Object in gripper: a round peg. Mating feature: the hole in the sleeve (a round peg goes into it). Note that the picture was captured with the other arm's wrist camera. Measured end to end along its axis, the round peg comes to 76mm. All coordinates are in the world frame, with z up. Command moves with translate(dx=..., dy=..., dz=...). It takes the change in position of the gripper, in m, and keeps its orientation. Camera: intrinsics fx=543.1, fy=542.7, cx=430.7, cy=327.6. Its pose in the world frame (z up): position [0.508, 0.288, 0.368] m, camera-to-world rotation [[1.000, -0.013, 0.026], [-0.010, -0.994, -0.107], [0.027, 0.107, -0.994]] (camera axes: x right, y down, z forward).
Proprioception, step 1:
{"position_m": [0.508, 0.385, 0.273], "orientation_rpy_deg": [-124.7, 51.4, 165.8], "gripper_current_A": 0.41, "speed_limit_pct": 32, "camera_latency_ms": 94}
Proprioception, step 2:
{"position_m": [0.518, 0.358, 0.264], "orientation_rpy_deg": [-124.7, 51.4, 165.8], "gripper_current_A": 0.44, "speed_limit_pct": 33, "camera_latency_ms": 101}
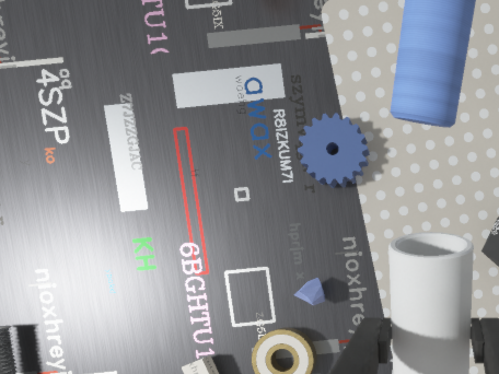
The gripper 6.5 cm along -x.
translate(dx=-0.065, dy=0.000, dz=0.000)

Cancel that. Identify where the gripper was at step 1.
[0.508, 0.385, 0.273]
